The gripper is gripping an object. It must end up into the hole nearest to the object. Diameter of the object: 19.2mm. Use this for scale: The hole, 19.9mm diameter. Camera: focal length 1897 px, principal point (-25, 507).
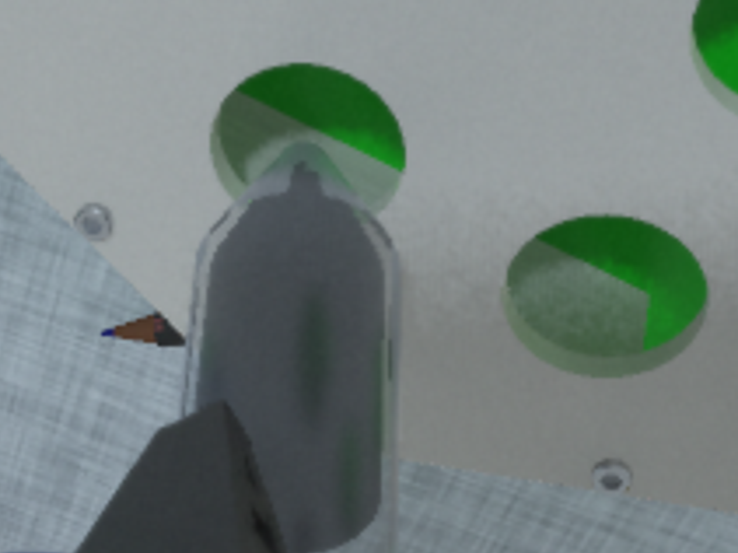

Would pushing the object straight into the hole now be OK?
Not yet. Tilt the object's tail end 10 degrees left and 3 degrees closer to the camera, pivoting on its leading end. Then guide it straight in.
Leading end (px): (303, 161)
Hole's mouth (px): (306, 152)
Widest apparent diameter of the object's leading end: 48 px
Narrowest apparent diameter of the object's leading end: 39 px
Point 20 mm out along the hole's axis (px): (264, 261)
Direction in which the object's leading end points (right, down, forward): [0.15, -0.73, 0.66]
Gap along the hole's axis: 1.8 mm
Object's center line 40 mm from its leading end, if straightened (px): (211, 402)
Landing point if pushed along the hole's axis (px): (306, 152)
